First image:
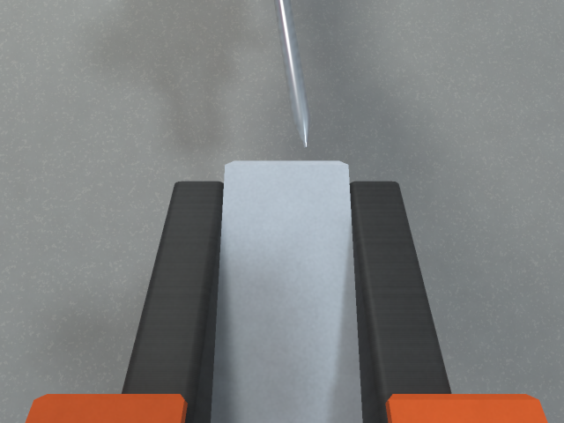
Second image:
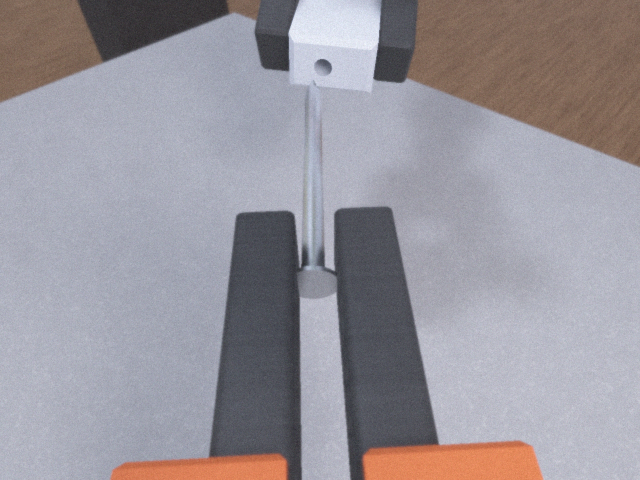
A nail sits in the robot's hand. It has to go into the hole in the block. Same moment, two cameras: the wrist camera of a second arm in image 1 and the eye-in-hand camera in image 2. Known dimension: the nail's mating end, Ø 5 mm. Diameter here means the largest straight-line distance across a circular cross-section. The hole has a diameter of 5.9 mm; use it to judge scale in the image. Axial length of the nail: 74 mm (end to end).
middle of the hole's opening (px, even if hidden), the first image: (297, 173)
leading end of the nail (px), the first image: (305, 147)
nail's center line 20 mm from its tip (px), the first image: (295, 82)
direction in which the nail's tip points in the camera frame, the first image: [0.13, 0.95, -0.30]
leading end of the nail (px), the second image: (312, 80)
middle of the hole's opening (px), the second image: (322, 67)
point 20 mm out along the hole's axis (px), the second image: (315, 104)
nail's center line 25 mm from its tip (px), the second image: (312, 131)
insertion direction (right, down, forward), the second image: [0.11, -0.78, 0.61]
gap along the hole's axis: 7.3 mm
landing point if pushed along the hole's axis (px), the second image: (315, 68)
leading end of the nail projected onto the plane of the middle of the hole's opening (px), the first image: (306, 174)
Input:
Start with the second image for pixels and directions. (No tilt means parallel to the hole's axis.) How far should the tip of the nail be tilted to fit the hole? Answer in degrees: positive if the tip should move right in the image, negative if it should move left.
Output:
+7°
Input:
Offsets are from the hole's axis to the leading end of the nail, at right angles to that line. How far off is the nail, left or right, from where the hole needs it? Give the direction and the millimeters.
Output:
2.2 mm left
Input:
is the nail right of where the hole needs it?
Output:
no
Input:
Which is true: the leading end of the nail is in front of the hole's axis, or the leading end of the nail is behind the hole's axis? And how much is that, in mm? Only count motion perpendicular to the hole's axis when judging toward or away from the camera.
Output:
0.8 mm behind
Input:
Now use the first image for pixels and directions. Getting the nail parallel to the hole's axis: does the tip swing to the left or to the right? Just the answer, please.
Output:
left
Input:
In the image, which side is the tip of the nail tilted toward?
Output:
Right
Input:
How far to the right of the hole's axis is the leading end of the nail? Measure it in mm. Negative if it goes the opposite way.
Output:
2.3
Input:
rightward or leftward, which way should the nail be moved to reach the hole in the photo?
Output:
leftward
